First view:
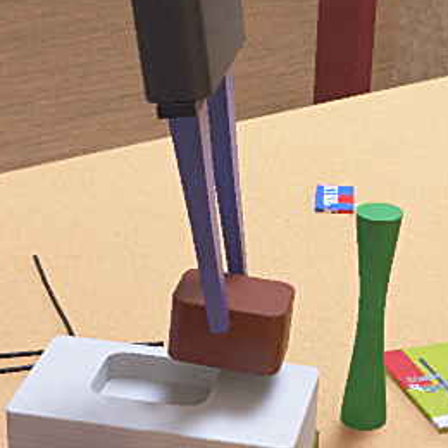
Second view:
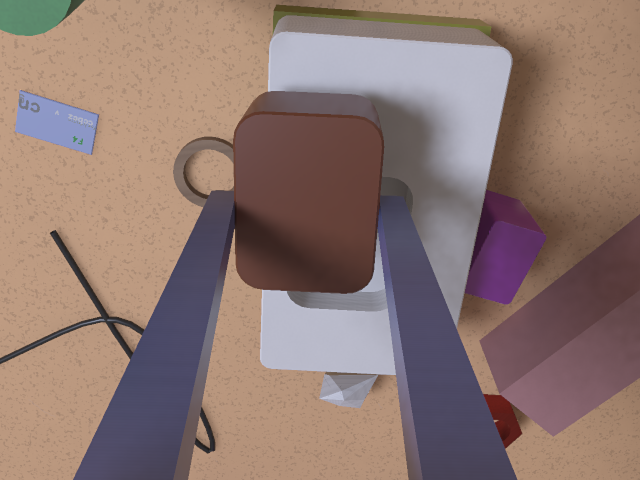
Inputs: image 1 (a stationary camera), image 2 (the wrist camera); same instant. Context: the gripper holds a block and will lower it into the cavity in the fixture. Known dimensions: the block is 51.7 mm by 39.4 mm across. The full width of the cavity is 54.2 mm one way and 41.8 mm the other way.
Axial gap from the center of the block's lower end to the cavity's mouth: 0.0109 m
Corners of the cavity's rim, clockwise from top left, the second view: x=291, y=171, x=416, y=178, x=396, y=312, x=285, y=306
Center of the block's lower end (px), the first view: x=228, y=350
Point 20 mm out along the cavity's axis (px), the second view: x=350, y=275
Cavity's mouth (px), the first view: x=155, y=378
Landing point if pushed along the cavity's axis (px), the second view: x=311, y=162
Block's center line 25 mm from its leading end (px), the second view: x=307, y=202
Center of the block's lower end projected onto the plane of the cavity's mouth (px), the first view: x=227, y=371
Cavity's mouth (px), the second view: x=347, y=246
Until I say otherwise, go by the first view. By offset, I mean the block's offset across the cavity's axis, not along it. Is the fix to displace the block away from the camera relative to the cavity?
No
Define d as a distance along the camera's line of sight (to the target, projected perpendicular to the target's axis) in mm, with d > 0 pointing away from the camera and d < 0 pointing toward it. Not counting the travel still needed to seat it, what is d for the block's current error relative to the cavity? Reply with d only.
7.2
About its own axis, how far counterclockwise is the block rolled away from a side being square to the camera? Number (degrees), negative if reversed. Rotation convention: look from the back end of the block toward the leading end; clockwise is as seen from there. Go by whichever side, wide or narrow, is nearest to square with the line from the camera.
-8
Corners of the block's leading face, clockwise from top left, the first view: x=182, y=324, x=288, y=342, x=276, y=378, x=165, y=359
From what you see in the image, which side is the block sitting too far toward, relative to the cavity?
The right
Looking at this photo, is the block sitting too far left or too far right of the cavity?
It's sitting too far right.
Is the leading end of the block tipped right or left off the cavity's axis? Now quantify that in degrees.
Left, 4°
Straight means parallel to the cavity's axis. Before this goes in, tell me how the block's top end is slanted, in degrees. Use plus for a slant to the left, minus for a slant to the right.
-4°
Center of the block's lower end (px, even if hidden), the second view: x=311, y=175
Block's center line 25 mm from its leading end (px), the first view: x=233, y=300
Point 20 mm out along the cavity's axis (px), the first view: x=155, y=339
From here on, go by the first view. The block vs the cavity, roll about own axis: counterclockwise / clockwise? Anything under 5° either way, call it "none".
none
